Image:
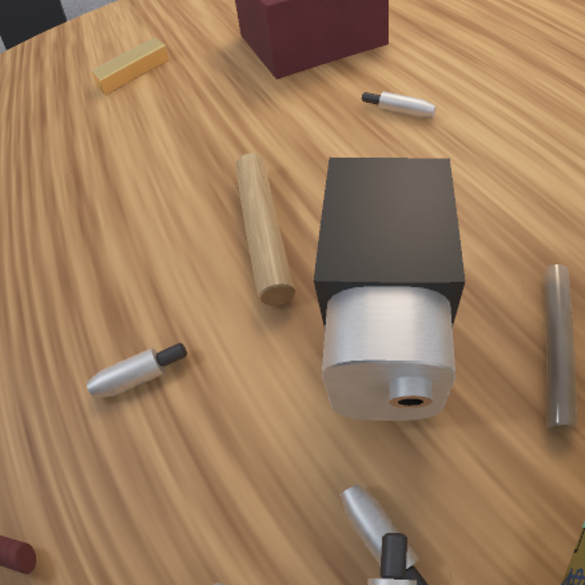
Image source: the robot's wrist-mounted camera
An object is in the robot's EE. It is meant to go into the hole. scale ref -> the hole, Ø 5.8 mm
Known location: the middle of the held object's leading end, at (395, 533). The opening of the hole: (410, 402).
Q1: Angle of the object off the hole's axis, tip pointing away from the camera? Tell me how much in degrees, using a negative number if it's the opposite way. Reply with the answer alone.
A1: 7
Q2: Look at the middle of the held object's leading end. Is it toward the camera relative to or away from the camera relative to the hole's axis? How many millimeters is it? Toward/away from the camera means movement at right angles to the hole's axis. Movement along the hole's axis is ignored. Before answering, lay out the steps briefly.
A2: Tip at (395, 533), hole at (410, 402)
Gap along the axis ≈ 30.0 mm
Pushed straight in, it lands at (394, 411)
Its miss has a component of 9.3 px away from the camera
Scale that way ≈ 1.19 px/mm
Offset = 9.3 / 1.19 = 7.8 mm
=> away, 7.8 mm
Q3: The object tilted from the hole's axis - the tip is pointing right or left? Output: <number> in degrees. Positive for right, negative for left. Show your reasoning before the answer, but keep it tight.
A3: Tip at (395, 533)
10 mm back along its center line: (392, 575)
If it were straight, that would be at (395, 575)
The difference has a component of 2.3 px left
At about 4.75 px/mm, that's 2.3 / 4.75 = 0.5 mm
Its back end leans asin(0.5 / 10) = 3° that way, so its tip points right
=> 3
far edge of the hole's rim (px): (410, 405)
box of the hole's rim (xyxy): [397, 398, 423, 405]
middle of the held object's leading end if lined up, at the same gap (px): (413, 533)
